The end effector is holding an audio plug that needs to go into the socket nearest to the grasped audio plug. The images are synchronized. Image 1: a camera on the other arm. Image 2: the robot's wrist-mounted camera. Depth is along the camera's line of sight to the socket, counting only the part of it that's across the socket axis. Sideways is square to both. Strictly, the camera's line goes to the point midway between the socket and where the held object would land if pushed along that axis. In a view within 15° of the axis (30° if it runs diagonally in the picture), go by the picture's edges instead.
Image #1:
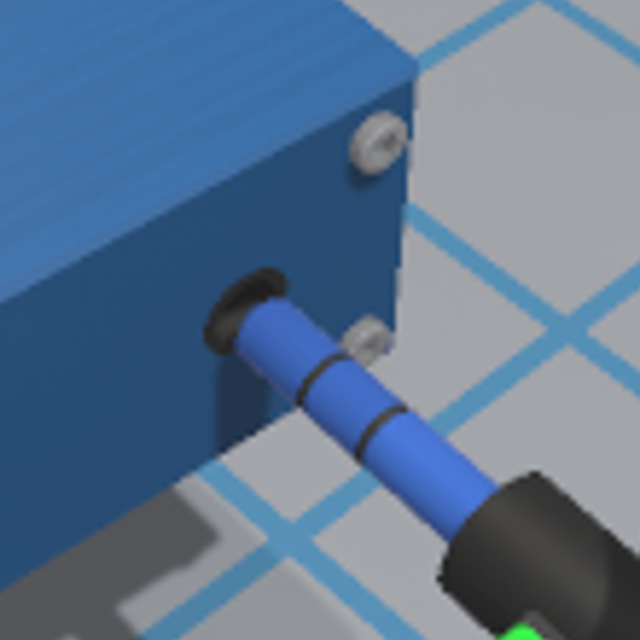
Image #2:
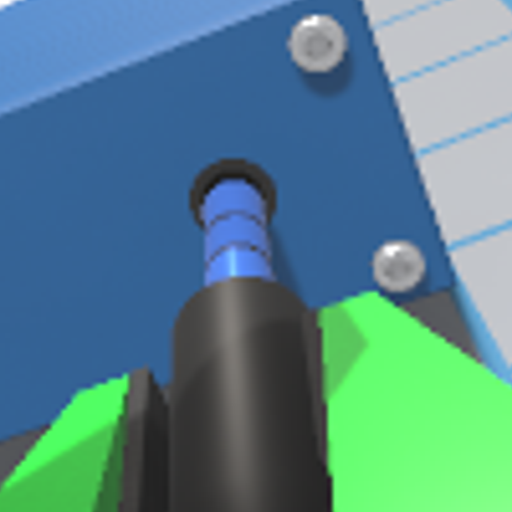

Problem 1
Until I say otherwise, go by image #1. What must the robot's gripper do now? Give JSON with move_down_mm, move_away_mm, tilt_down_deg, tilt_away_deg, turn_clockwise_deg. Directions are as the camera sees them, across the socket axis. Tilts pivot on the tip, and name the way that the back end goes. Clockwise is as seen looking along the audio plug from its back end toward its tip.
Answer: {"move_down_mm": 0.0, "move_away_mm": 0.0, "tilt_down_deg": 1, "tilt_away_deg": 0, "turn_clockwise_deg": 0}
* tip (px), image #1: (257, 322)
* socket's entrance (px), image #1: (246, 311)
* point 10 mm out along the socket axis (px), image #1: (318, 379)
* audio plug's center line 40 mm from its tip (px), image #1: (581, 611)
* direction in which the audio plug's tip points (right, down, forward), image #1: [-0.66, -0.57, 0.49]
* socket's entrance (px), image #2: (233, 199)
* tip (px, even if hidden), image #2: (233, 205)
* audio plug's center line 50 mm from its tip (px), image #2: (254, 472)
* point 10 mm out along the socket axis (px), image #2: (235, 239)
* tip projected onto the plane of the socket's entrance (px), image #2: (233, 199)
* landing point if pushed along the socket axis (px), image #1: (245, 311)
